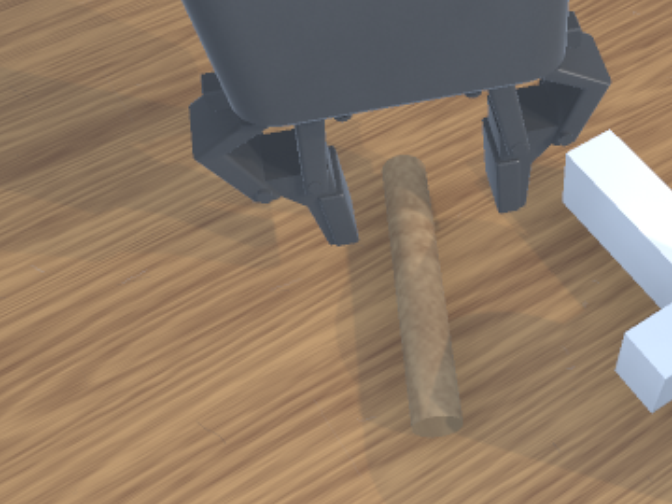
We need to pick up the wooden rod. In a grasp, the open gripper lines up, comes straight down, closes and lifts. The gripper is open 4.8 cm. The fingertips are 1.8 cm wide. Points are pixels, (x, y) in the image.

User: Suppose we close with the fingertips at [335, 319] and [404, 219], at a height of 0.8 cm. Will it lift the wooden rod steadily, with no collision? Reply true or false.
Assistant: false
